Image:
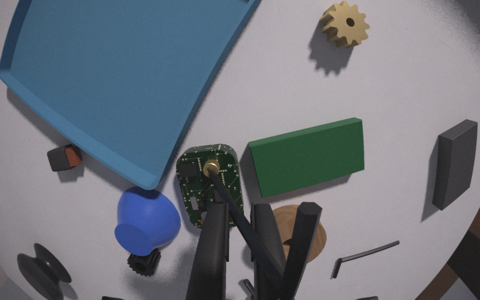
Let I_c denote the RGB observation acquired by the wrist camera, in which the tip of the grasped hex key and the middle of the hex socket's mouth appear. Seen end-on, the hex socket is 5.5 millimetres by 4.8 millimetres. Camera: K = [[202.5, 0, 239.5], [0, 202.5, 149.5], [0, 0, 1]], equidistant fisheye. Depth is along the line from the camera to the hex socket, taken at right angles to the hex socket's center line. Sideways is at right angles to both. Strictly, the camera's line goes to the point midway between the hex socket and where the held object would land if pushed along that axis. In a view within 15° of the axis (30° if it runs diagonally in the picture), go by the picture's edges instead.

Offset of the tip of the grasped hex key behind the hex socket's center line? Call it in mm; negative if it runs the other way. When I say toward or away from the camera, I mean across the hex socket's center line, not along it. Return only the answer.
+0.2
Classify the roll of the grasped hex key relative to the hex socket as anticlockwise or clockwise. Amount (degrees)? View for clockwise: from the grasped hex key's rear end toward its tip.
Unclear from this view: probably between 30° clockwise and 2° anticlockwise. A closer look or another angle would help.
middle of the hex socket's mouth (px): (210, 170)
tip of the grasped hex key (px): (211, 173)
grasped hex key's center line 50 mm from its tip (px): (245, 228)
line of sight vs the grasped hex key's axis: 28°
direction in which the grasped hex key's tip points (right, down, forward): [-0.36, -0.30, 0.89]
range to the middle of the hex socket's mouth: 11.7 cm
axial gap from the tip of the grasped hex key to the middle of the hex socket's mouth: 2.0 mm
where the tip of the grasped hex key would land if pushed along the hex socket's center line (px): (212, 171)
